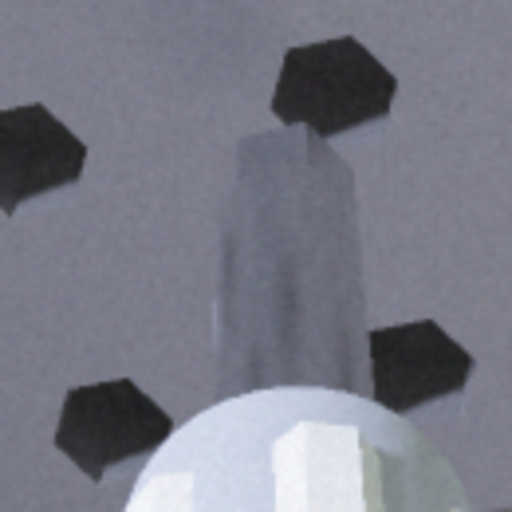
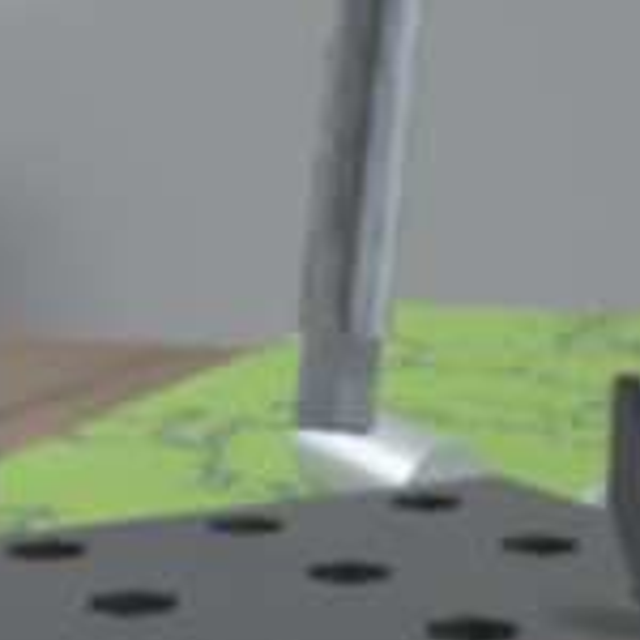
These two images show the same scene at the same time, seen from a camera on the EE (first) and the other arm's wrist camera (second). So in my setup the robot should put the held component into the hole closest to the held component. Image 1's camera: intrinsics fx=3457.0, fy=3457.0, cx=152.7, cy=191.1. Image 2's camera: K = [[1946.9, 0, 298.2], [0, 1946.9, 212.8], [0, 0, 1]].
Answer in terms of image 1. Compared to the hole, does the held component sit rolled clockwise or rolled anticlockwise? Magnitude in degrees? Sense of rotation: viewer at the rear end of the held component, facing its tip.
Clockwise, 1°
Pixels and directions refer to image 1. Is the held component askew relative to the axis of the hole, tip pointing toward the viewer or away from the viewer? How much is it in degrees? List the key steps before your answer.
If it were straight, the held component would be seen about 25° from end-on
It's seen about 19° from end-on
Its rear end leans 25 - 19 = 6° toward the viewer, so its tip points away from the viewer
=> Away, 6°
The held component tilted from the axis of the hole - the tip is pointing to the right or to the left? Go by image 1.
Left
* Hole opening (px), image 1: (334,95)
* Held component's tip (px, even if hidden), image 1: (286,181)
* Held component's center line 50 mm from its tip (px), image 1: (295,474)
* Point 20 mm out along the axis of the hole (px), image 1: (302,207)
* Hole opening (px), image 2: (348,572)
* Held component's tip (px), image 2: (333,432)
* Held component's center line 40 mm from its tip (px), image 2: (374,37)
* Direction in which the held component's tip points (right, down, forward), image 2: [-0.10, 0.99, -0.04]
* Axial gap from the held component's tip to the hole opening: 14.6 mm
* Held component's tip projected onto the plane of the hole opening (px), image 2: (333,575)
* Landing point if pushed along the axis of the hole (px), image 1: (310,101)
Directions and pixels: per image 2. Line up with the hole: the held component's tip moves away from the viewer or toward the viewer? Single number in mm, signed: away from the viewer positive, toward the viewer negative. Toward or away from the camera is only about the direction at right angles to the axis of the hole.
+0.9
